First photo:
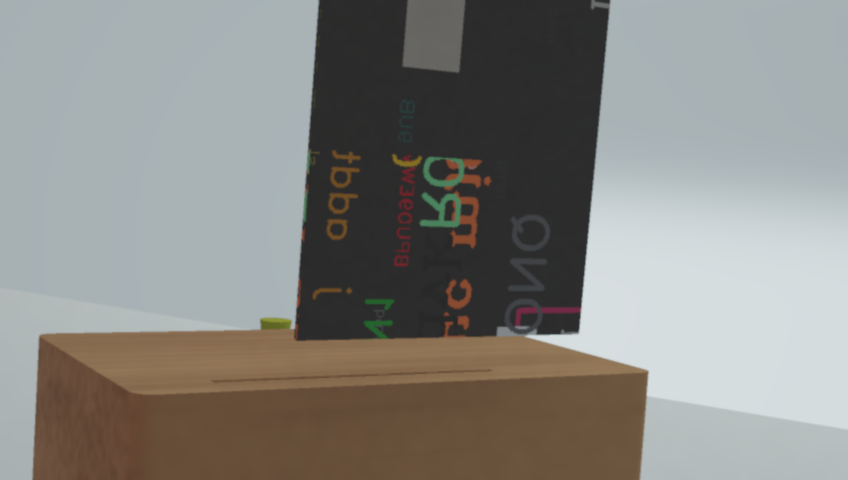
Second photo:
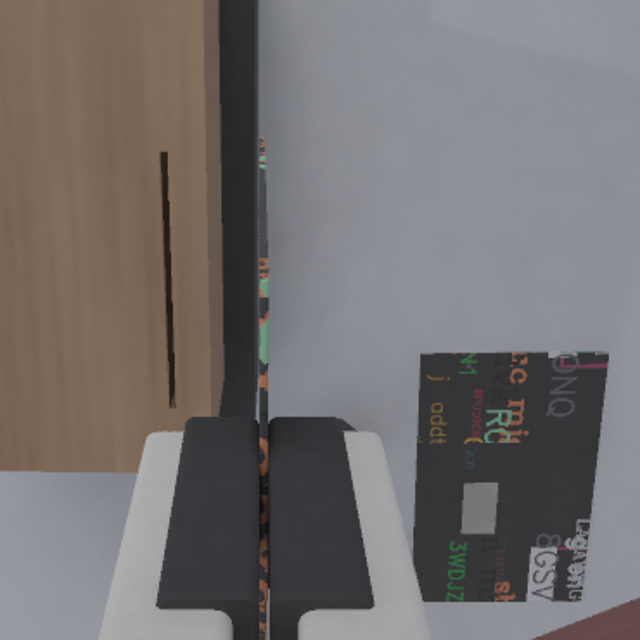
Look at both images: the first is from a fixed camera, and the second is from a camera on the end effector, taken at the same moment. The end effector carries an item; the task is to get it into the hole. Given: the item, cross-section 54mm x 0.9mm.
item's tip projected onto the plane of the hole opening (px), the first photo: [442, 396]
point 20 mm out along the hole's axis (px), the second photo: [156, 320]
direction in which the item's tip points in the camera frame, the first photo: [-0.08, 0.99, 0.09]
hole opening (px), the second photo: [168, 286]
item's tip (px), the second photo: [261, 279]
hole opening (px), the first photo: [360, 375]
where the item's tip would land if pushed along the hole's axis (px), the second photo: [263, 265]
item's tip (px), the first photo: [446, 337]
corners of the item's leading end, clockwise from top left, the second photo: [259, 145], [264, 145], [264, 401], [259, 401]
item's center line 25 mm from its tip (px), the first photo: [459, 183]
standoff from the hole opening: 9.7 mm
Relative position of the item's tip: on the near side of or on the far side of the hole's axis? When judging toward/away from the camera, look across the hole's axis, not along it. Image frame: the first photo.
near side
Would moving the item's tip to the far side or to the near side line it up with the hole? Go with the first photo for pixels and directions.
far side
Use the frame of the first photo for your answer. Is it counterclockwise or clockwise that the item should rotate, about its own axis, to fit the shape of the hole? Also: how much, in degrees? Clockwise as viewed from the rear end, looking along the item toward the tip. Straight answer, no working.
0.0°
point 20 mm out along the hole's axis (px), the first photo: [368, 260]
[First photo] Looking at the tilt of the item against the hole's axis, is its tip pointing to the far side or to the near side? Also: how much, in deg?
far side, 1.2°
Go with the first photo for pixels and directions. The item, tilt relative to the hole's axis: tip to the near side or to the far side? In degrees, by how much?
far side, 1.2°
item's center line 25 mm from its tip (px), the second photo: [262, 324]
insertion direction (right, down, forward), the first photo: [-0.07, 1.00, 0.07]
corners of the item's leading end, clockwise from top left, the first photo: [302, 339], [569, 334], [572, 334], [304, 341]
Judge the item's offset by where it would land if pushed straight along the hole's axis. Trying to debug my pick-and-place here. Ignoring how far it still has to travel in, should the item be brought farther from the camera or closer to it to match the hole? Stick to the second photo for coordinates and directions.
Farther
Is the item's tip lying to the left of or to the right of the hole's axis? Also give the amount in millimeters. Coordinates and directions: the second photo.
right, 17.6 mm
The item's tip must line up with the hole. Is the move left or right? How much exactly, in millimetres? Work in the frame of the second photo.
left, 17.6 mm
